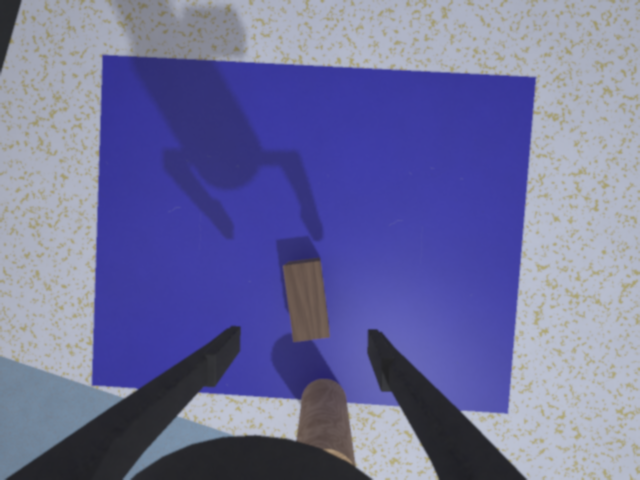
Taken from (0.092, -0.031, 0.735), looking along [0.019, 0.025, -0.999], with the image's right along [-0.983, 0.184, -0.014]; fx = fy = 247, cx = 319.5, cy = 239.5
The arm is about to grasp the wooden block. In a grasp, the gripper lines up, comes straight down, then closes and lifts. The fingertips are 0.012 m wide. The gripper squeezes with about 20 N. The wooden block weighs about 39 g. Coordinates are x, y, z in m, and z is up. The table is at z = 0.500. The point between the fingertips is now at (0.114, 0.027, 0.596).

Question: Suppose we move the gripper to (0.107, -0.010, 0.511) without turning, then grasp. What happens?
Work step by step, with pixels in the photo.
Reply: Open fingertips: (272, 257) and (350, 259)
Their height above the table: 0.011 m
Way in: clear.
The fingers overlap it by 0.022 m from their tips.
Width at the pads: 0.030 m
Once gripped, the pads press on it head-on.
Weight: about 39 g
Center of mass: (307, 296), 0.031 m horizontally from the middle of where it's gripped
The pads can hold that.
Answer: It's held firmly, and lifts cleanly.

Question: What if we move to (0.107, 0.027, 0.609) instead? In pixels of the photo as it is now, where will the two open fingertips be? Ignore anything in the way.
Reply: (245, 346) and (384, 349)

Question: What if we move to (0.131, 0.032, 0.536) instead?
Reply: (246, 316) and (334, 318)

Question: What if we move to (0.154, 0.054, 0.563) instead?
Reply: (209, 365) and (310, 367)

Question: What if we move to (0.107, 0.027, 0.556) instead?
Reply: (269, 313) and (367, 315)

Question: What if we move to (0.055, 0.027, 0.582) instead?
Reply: (341, 311) and (457, 314)

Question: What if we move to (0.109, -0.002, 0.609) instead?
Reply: (231, 291) and (371, 294)

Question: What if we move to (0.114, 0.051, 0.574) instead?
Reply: (259, 358) and (367, 361)

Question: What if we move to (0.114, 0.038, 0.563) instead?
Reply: (259, 333) and (361, 336)
